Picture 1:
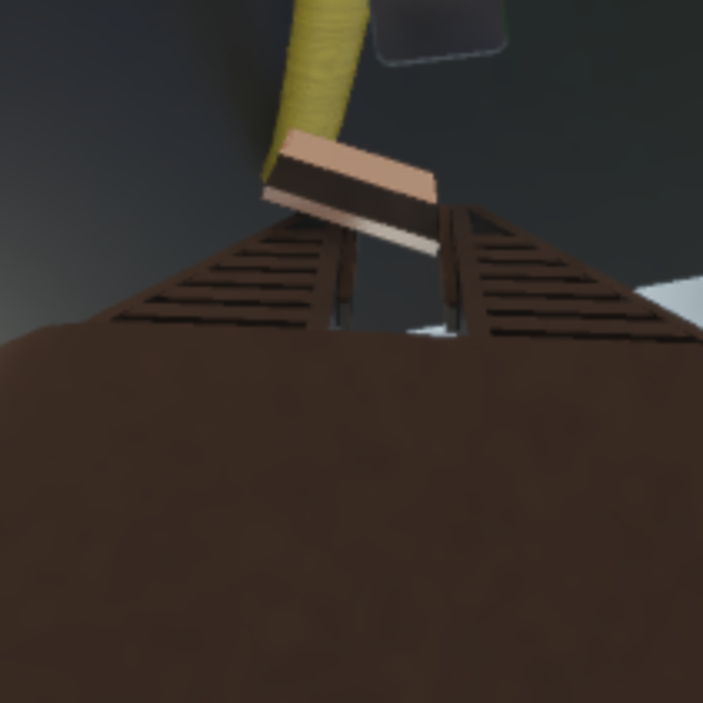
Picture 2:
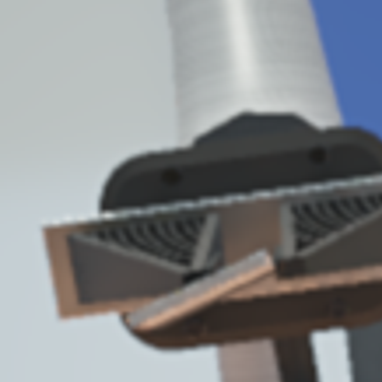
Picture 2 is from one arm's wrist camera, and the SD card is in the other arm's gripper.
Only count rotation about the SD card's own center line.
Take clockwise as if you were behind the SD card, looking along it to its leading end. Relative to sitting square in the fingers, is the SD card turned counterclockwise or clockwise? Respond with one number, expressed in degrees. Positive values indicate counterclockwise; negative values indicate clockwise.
-18
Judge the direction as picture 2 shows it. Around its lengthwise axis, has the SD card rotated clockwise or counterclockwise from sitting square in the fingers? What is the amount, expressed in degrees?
Counterclockwise, 18°
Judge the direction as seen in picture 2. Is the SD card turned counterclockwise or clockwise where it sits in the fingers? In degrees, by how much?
Counterclockwise, 18°
